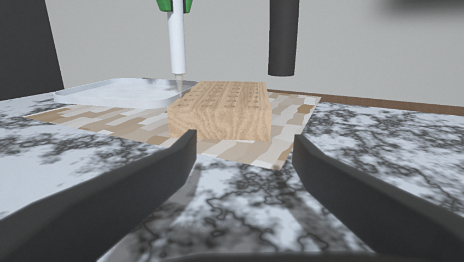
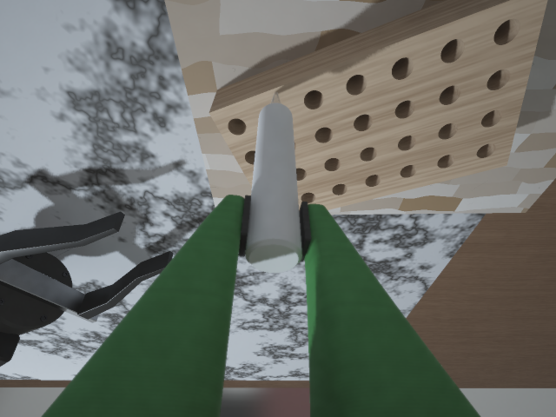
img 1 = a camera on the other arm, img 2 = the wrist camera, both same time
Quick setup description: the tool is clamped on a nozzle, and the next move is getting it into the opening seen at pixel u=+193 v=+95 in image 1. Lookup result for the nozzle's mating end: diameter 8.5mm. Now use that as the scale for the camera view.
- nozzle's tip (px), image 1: [180, 98]
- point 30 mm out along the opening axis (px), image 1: [192, 66]
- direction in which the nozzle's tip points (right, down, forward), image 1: [-0.01, 0.94, 0.35]
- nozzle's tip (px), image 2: [276, 93]
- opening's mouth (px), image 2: [313, 100]
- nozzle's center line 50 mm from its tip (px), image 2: [275, 152]
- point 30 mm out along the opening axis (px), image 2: [320, 131]
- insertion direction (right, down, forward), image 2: [0.00, -0.71, 0.70]
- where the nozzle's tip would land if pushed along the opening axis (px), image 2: [276, 93]
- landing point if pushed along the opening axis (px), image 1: [180, 98]
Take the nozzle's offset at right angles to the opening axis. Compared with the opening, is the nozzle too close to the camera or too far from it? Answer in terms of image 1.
Too close
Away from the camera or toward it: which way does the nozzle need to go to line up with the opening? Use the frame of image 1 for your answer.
away
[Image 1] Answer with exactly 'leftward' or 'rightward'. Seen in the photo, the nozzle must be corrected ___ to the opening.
rightward
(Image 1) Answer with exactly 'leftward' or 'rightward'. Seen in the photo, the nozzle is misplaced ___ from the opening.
leftward
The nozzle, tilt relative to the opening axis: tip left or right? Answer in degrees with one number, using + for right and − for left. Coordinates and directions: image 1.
-0.2
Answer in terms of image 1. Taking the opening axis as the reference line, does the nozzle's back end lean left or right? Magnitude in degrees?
right, 0.2°
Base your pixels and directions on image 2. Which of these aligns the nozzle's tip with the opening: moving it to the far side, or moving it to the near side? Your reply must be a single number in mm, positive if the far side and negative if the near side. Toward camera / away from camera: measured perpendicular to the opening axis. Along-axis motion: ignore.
6.1
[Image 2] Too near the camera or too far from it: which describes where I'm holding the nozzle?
Too near the camera.
